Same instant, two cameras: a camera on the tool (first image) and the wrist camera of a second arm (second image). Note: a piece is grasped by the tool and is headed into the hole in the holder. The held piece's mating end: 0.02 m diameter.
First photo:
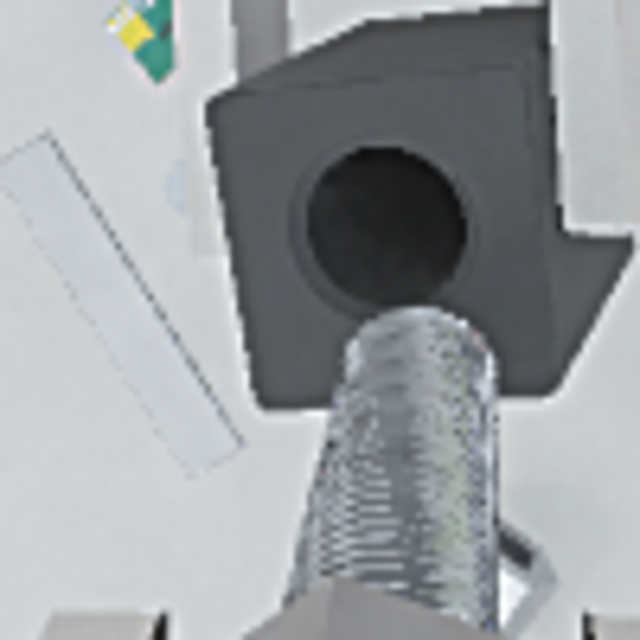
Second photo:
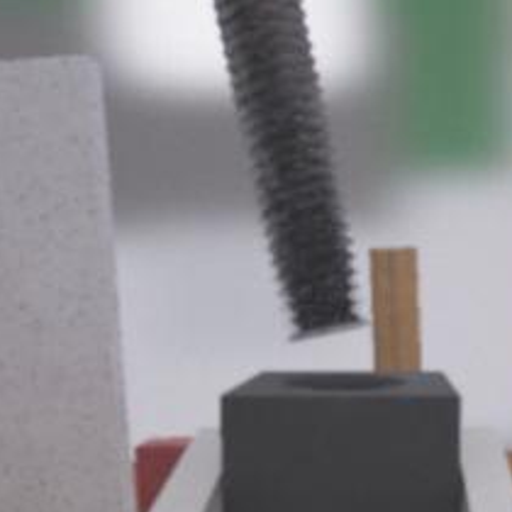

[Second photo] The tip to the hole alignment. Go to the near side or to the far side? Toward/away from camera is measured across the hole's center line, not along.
Near side

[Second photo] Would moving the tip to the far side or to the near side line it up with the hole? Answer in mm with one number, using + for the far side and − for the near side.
-17

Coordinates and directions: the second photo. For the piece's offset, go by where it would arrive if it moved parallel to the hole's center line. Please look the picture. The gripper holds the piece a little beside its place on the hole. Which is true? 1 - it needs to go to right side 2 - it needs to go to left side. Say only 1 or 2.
1

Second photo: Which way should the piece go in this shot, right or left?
It should go right.

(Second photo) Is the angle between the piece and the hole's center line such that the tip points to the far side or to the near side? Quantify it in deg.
2° to the near side

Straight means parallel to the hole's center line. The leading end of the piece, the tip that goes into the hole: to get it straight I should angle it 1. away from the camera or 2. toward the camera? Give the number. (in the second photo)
1

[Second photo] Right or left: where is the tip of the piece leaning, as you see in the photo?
right

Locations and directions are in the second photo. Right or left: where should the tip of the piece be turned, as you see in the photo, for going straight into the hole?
left

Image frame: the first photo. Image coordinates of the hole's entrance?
(382, 231)

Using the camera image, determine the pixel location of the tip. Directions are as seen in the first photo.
(418, 379)

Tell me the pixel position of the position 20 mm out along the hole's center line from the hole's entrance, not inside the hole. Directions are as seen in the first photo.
(337, 271)

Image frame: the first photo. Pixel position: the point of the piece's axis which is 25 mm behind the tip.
(410, 449)

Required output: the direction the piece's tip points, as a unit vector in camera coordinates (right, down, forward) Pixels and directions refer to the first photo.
[0.02, -0.35, 0.94]

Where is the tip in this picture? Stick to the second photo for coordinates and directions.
(329, 334)

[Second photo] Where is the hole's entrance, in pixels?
(344, 382)

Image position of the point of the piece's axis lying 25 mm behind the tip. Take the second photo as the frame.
(304, 221)

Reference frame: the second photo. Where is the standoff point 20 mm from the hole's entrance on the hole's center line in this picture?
(344, 279)

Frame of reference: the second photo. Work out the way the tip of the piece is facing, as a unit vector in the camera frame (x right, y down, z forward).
[0.20, 0.98, 0.06]

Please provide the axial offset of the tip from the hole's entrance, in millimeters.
9

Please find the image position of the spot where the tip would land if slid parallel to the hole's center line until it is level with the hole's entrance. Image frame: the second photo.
(329, 373)

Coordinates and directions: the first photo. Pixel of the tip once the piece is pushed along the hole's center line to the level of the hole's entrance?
(434, 359)

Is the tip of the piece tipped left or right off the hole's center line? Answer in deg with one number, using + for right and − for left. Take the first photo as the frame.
-12

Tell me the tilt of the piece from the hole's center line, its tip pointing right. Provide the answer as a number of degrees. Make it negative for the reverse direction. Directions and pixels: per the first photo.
-12
